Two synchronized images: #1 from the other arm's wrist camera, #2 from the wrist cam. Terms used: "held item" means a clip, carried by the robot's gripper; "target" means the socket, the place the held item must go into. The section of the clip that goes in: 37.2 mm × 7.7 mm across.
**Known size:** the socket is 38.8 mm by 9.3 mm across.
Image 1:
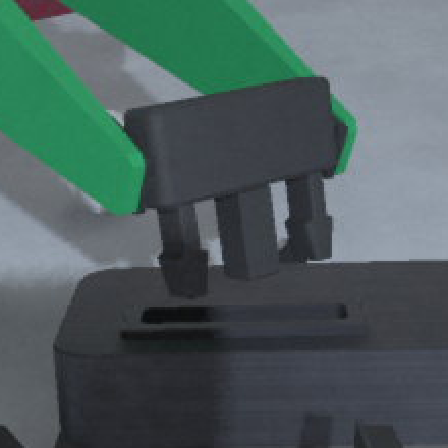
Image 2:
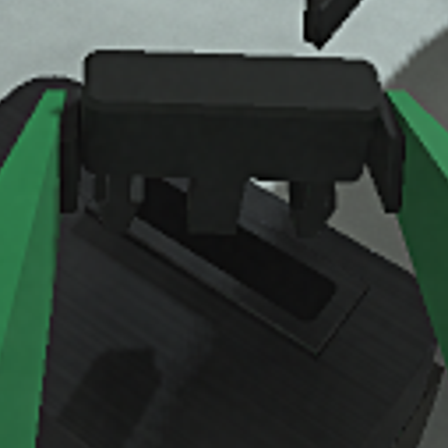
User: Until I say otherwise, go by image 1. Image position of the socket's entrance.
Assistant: [243, 313]

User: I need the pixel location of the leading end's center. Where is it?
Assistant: [252, 275]

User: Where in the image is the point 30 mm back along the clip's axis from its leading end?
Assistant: [231, 113]

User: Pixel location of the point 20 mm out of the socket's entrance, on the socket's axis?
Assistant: [241, 209]

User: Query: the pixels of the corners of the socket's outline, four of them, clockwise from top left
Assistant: [143, 307], [344, 302], [349, 318], [139, 323]

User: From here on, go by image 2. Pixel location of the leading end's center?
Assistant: [211, 213]

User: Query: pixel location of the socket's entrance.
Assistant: [222, 242]

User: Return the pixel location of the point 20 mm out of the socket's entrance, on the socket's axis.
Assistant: [230, 158]

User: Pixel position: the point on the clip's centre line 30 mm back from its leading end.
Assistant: [230, 96]

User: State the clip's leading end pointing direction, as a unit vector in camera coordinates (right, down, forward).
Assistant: [-0.05, 0.67, 0.74]

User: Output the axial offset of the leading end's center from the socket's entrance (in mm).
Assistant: 7.0 mm

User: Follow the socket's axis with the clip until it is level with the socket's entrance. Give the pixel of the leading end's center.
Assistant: [209, 241]

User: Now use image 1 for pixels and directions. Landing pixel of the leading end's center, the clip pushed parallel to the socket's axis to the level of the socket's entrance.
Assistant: [253, 310]

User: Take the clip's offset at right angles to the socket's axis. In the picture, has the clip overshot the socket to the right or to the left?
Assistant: It has overshot to the right.

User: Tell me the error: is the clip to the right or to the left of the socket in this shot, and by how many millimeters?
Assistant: To the right, 1.9 millimeters

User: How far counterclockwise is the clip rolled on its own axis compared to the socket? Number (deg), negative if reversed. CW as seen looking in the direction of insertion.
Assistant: 38

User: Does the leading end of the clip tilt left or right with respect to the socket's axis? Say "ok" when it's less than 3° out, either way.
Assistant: Right

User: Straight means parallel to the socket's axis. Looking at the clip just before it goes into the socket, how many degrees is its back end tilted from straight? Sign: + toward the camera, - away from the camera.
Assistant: -4°

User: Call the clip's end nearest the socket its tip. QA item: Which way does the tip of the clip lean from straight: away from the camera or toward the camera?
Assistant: The tip leans 4° toward the camera.
